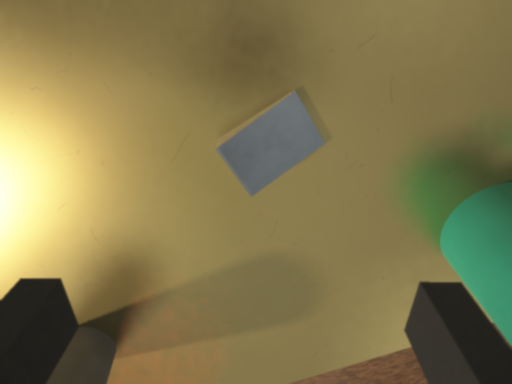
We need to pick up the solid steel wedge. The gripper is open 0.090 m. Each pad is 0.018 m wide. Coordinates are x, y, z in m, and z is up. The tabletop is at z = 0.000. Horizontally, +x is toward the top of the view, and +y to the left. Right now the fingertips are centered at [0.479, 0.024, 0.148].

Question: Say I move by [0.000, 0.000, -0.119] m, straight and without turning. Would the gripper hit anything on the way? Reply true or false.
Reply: false
